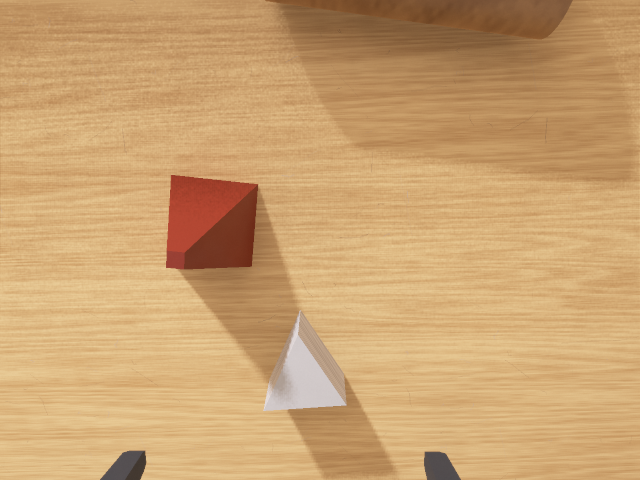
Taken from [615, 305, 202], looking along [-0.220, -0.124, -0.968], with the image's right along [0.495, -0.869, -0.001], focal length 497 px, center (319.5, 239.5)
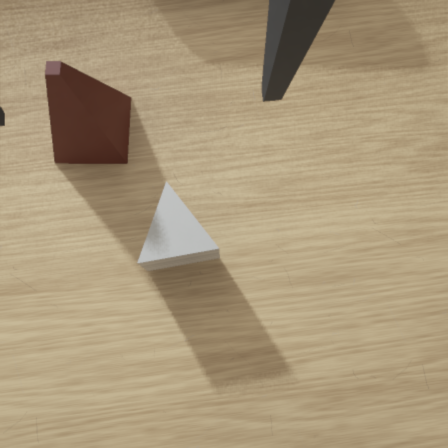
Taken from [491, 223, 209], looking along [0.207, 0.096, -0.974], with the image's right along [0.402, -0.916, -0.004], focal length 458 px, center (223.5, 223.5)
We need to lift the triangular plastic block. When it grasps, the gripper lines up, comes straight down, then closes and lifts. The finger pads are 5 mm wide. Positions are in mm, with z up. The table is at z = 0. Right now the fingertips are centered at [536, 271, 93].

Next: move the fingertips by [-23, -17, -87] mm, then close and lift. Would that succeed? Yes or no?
Yes

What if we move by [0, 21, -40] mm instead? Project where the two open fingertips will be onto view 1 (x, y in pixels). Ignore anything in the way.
[128, 347] and [345, 348]

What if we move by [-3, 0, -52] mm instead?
[191, 365] and [389, 366]
